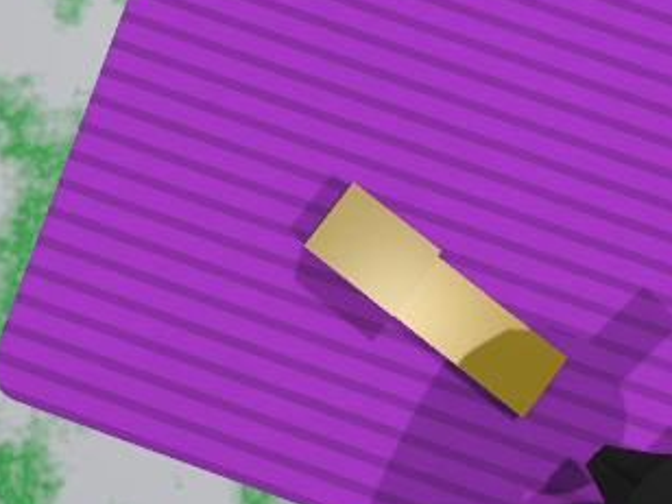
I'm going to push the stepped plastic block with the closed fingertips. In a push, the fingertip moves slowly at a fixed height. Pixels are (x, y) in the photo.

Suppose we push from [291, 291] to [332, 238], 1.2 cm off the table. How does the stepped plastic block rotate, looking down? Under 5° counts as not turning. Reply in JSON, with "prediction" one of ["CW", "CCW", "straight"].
{"prediction": "CW"}
